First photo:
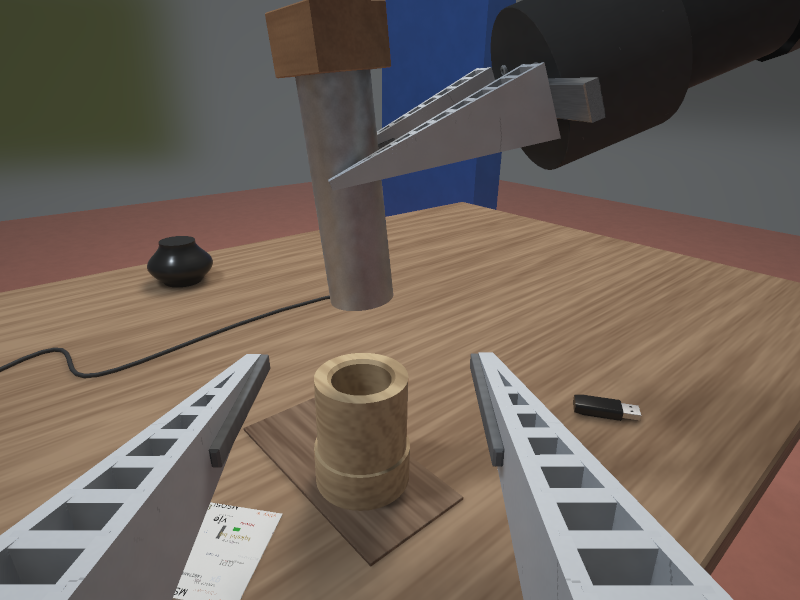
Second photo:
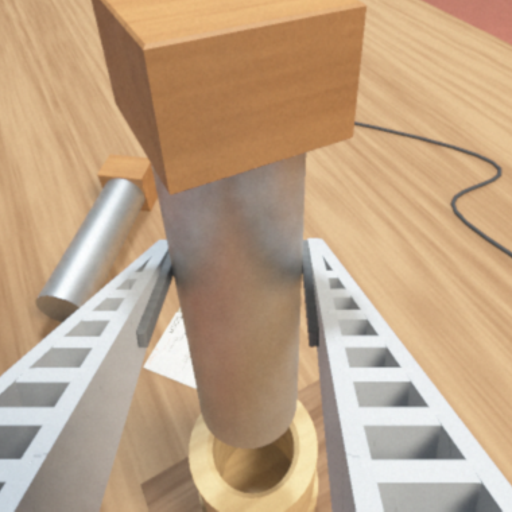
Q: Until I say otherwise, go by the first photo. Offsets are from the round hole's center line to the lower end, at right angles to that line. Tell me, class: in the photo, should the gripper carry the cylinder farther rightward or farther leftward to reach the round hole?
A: It should carry it farther leftward.
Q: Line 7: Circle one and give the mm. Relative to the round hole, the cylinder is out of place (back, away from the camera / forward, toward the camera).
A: Back, away from the camera, 1 mm
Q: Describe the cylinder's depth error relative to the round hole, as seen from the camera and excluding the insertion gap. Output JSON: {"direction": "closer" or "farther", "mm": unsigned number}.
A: {"direction": "farther", "mm": 1}
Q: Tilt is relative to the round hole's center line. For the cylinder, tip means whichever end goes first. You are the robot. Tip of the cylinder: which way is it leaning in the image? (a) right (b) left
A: a
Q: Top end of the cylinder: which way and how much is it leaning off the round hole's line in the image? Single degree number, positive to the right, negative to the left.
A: -6°
